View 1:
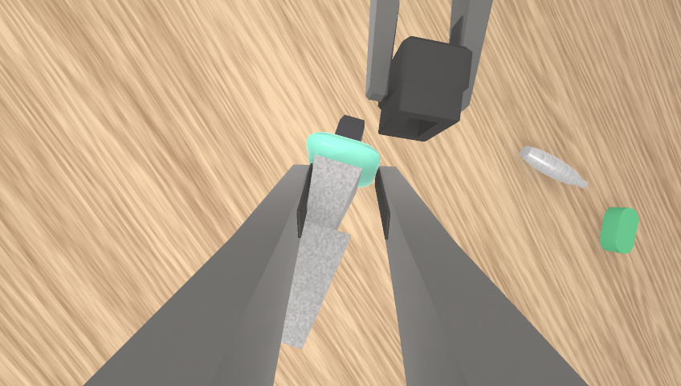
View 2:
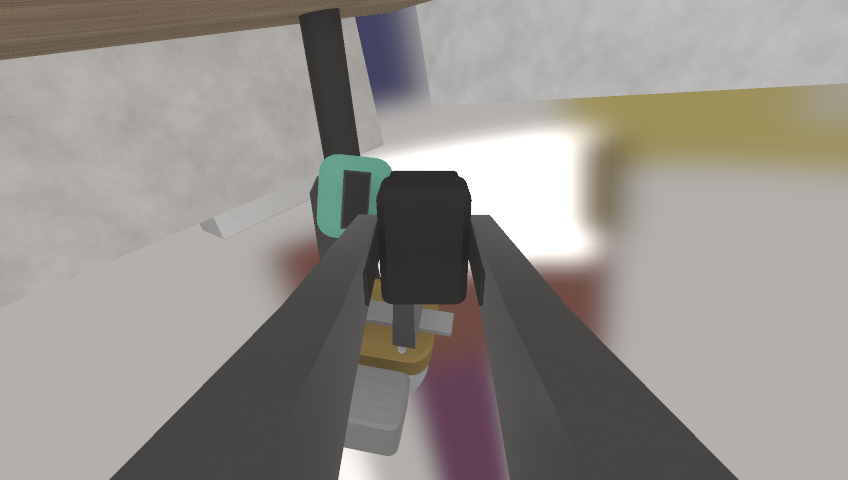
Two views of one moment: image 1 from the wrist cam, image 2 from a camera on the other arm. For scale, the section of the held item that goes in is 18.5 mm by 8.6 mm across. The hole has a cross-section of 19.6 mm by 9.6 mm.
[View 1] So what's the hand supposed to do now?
Tilt the held item's rear end 8° to the right and 16° further from the camera, pivoting on its tip. Turn it 7° clockwise, as seen from its rear end. Move the held item 21.5 mm to the right. Then push it straight in.
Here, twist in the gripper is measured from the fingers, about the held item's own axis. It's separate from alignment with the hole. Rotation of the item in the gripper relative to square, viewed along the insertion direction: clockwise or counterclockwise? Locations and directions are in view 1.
Clockwise
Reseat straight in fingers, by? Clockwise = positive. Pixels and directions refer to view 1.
-2°
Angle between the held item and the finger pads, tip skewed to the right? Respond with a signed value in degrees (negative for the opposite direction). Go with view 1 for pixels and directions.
+16
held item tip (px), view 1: [352, 129]
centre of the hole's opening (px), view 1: [414, 128]
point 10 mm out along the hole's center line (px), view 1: [410, 156]
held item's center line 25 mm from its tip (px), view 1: [332, 191]
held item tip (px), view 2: [355, 202]
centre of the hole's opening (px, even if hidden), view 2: [424, 218]
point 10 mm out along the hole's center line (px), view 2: [424, 206]
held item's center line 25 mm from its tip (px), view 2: [354, 195]
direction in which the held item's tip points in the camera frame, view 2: [0.18, 0.20, -0.96]
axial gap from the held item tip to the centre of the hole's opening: 2.6 mm
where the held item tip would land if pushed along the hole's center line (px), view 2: [354, 204]
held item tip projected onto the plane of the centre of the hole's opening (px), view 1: [353, 122]
